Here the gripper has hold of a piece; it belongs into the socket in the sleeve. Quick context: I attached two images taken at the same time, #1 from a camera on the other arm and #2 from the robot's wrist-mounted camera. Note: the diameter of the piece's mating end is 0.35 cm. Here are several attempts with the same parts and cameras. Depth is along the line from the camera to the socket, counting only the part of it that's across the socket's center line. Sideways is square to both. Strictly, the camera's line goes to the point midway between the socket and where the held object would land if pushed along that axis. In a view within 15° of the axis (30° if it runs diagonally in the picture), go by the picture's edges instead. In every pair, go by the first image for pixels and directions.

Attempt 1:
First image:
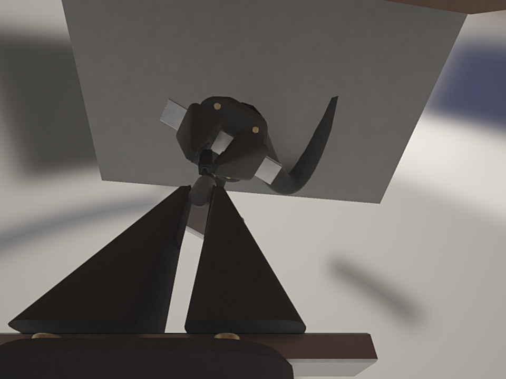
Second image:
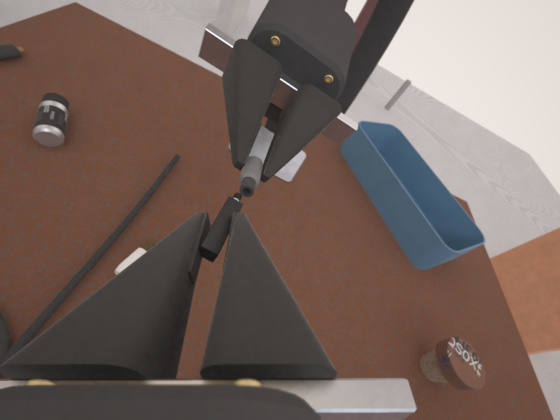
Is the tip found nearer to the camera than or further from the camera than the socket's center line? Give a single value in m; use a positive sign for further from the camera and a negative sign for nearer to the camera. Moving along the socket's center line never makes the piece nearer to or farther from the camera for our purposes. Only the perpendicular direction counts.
-0.0002

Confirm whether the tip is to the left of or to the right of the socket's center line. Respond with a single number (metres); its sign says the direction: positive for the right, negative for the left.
-0.0032

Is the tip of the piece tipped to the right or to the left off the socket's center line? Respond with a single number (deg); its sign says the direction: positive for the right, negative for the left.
8
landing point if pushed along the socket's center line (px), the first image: [203, 175]

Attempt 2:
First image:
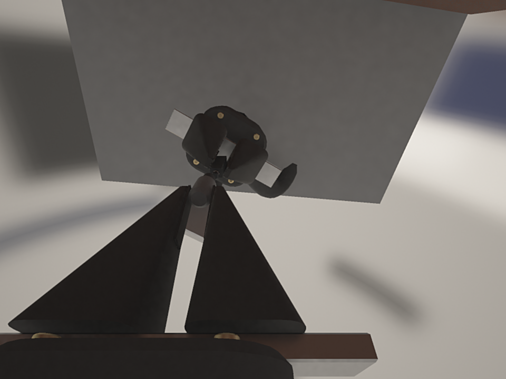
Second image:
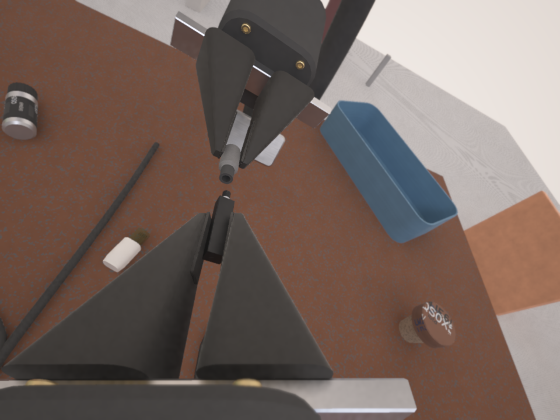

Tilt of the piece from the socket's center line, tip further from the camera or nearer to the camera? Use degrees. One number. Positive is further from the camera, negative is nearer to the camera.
0

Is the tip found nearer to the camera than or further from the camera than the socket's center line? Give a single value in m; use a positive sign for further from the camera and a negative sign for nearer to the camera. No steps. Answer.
0.0022

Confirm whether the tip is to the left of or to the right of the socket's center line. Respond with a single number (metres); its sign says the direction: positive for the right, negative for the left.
0.0021

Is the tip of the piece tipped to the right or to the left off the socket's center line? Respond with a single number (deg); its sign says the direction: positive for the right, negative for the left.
0
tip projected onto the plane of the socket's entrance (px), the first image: [211, 184]

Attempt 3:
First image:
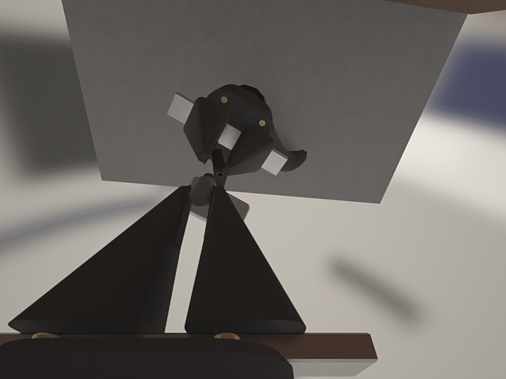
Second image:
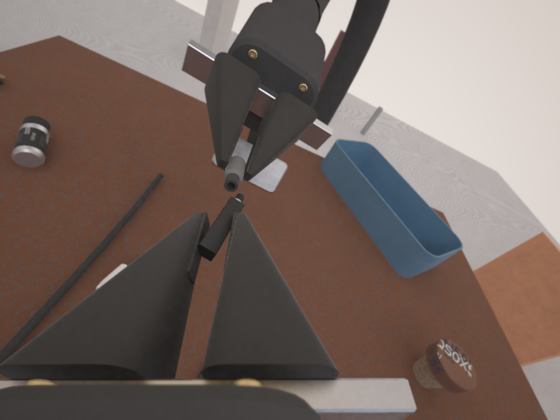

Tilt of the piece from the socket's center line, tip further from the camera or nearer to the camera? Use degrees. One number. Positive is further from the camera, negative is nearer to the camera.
5

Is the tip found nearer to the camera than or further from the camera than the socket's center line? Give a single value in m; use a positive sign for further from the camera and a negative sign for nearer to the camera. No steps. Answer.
0.0010

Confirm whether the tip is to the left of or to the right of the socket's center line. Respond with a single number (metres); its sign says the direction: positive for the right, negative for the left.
0.0055

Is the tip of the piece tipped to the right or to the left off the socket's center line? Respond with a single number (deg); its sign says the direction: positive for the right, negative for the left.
15
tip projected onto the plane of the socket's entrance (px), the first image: [218, 184]
